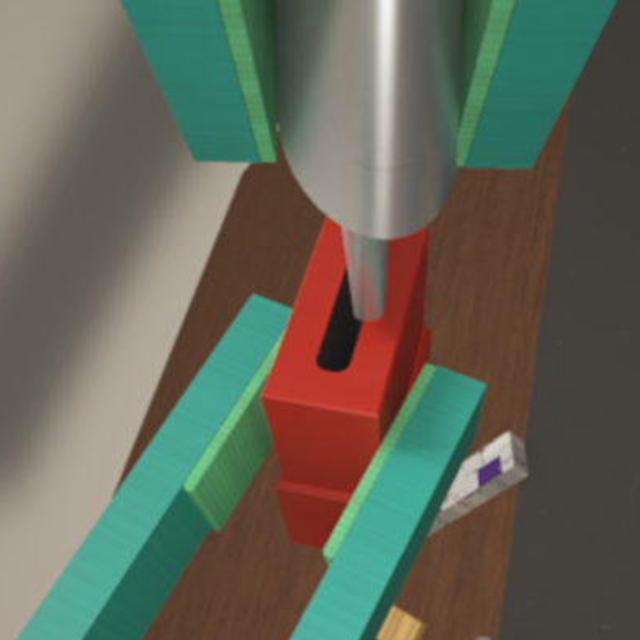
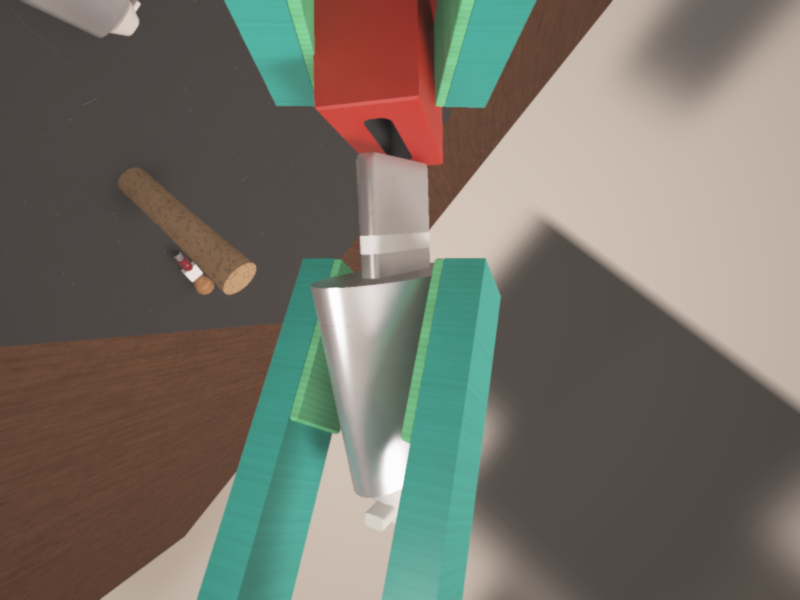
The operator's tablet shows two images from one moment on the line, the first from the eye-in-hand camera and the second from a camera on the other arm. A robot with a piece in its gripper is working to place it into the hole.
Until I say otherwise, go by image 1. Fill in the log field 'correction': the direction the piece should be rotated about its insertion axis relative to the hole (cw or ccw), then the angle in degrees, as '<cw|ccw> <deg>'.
cw 19
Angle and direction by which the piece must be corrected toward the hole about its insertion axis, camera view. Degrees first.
19° clockwise
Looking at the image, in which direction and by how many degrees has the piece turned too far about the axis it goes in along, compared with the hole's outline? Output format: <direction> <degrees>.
counterclockwise 19
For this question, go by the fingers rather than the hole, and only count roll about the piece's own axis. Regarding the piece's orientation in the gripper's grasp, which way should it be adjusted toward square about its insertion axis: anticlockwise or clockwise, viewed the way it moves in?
Clockwise
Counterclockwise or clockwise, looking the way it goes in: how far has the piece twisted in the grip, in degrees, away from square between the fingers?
counterclockwise, 7 degrees
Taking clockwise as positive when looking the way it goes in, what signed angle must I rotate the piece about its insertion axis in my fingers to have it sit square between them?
7°
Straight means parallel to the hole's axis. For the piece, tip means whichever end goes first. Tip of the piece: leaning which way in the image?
Left
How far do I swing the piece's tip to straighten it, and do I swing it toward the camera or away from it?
8°, away from the camera
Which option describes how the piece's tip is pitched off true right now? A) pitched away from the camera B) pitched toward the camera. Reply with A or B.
B
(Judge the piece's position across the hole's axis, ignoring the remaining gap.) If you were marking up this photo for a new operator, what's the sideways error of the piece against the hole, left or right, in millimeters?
Right, 2.0 mm
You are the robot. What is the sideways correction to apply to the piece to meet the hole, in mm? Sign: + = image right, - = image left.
-2.0 mm
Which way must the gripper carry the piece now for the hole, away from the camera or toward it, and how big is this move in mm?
Toward the camera, 5.6 mm.
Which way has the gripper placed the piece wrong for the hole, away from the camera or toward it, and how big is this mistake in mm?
Away from the camera, 5.6 mm.
